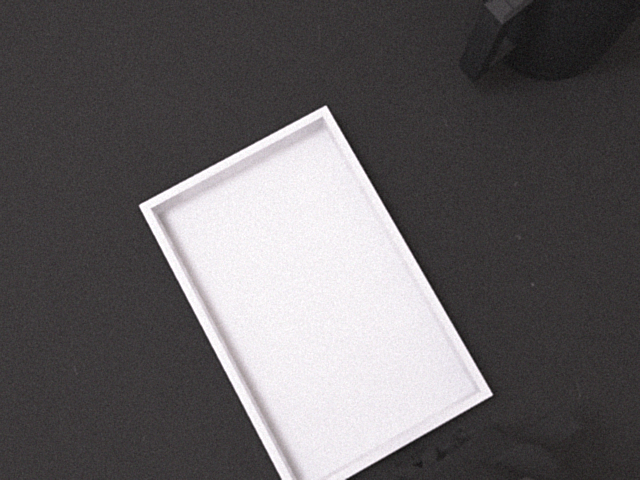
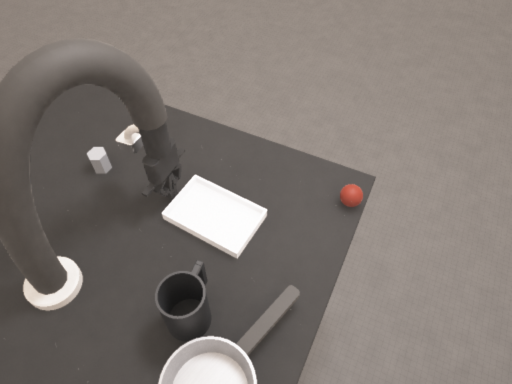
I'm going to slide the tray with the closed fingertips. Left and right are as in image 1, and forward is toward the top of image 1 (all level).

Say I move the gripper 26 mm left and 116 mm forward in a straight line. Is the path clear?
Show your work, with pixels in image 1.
Path of the gripper's tip: (422, 474) to (365, 237)
Height above the table: 11 mm to 11 mm
After 7 mm, a finger hits the tray at (424, 432).
Answer: No
